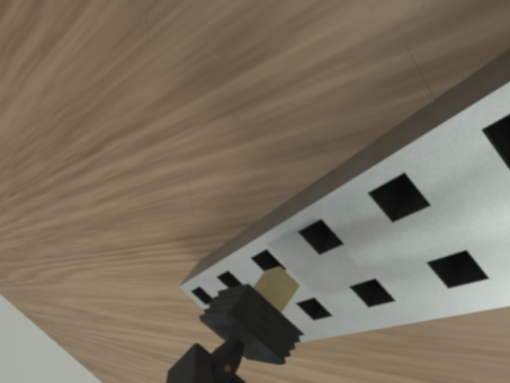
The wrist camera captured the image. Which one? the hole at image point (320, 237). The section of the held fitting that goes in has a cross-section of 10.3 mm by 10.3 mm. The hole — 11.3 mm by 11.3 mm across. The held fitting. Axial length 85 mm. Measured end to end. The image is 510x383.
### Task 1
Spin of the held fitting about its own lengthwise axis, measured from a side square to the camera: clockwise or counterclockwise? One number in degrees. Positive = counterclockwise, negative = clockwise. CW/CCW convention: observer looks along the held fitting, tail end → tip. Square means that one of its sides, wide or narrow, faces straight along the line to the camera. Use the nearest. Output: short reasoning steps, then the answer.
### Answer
Across its tip, its midline runs from (273, 268) to (291, 286)
Square to the camera, that would run from (271, 269) to (293, 285)
So it's rolled about 21° clockwise
Final answer: -21

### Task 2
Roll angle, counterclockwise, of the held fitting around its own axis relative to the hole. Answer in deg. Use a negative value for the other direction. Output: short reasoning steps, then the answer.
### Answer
Across its tip, its midline runs from (273, 268) to (291, 286)
Matched to the hole, that would run from (273, 268) to (291, 286)
So it's rolled about 0°
Final answer: 0

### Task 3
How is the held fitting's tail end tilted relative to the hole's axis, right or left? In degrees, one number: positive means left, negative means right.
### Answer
2

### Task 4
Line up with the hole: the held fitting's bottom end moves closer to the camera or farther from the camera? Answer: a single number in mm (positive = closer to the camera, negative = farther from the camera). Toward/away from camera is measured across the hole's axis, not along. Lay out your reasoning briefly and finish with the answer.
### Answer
Tip at (282, 277), hole at (320, 237)
Gap along the axis ≈ 14.5 mm
Pushed straight in, it lands at (299, 250)
Its miss has a component of 21.3 px farther from the camera
Scale that way ≈ 1.9 px/mm
Offset = 21.3 / 1.9 = 11.2 mm
Final answer: 11.2

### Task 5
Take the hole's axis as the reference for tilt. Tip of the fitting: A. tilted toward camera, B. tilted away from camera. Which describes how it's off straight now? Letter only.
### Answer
A

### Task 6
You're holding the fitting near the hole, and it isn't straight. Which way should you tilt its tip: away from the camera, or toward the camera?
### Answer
away
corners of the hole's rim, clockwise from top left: (298, 232), (321, 219), (342, 243), (319, 253)
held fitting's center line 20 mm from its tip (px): (251, 320)
